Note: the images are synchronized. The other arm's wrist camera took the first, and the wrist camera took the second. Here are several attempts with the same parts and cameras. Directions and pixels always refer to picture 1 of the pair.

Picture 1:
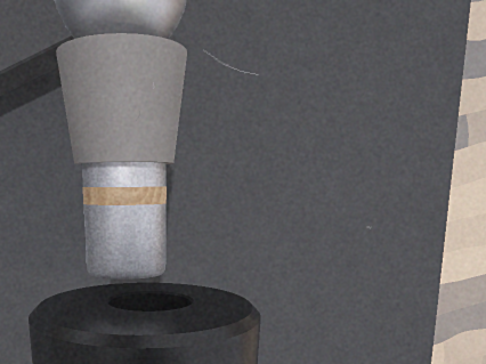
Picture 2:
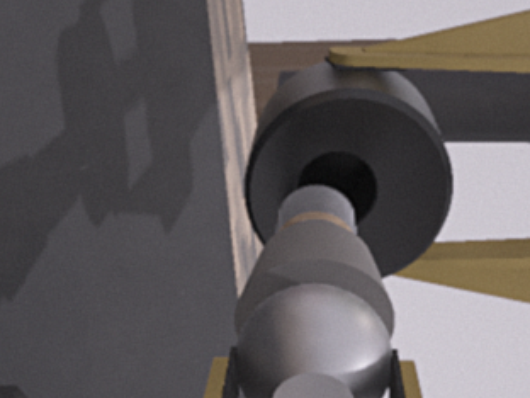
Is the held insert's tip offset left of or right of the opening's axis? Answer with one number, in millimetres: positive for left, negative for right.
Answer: +5.1

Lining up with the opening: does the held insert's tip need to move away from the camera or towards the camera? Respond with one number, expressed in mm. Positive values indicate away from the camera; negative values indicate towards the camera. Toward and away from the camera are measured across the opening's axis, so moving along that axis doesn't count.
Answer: -4.3

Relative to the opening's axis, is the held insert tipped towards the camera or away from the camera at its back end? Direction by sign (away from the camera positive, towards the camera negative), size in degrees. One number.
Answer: 0
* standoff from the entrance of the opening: 5.4 mm

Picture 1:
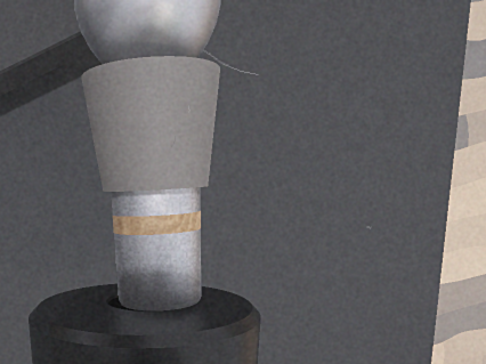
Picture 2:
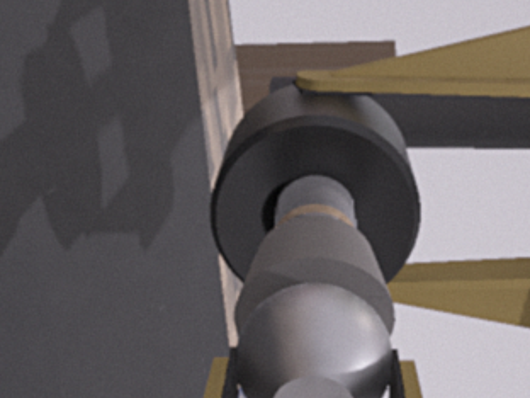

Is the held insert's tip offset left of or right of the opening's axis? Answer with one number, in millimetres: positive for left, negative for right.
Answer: -2.2

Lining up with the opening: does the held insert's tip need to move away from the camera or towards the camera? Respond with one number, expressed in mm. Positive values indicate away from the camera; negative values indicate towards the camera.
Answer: +2.6

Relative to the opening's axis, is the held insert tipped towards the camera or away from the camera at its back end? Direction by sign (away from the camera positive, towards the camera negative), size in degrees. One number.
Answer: 0
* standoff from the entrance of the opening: 0.5 mm

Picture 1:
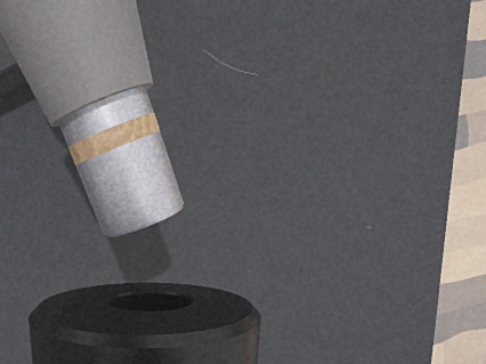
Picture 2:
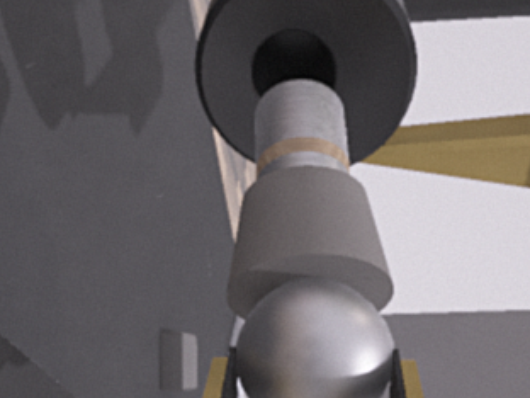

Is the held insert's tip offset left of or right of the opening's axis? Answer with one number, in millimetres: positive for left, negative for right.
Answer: +1.1

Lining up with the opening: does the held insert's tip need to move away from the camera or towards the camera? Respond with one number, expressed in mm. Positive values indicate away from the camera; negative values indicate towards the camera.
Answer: +1.4

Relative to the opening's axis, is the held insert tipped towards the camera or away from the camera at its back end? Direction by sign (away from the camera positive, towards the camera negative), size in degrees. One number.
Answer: -4
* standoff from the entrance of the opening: 16.9 mm

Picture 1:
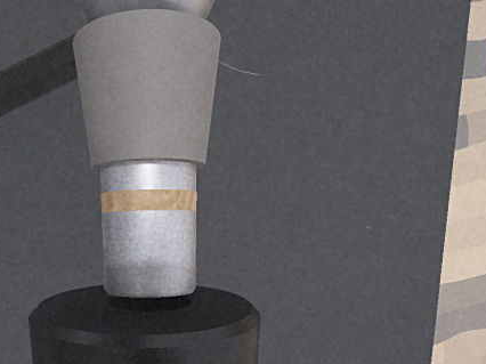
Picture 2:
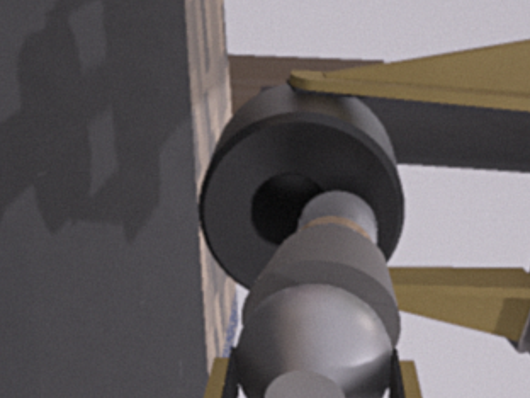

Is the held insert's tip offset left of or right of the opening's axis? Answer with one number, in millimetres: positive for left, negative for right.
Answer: -0.1

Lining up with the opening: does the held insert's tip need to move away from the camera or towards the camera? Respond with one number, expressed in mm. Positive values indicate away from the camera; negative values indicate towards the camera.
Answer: +11.2

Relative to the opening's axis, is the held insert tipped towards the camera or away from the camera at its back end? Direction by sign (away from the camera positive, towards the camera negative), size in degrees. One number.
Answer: +5
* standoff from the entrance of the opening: 4.4 mm

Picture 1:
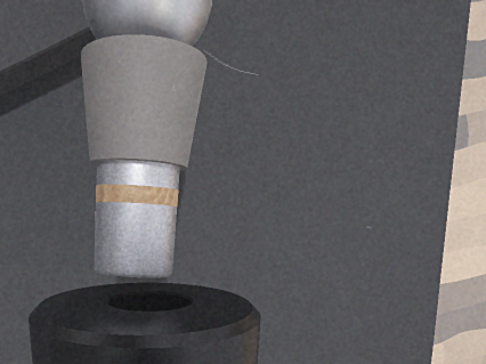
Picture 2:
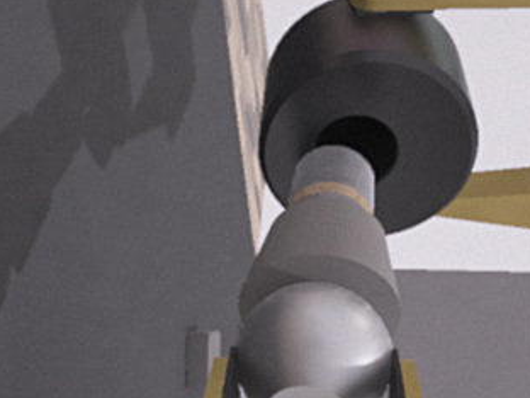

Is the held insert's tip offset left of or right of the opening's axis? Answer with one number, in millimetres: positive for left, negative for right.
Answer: +3.7

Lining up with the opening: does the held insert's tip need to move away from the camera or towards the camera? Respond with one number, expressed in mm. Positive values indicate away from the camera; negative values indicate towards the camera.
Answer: -4.5

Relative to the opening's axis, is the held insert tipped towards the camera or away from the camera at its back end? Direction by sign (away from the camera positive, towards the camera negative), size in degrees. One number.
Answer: +4
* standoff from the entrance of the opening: 5.2 mm
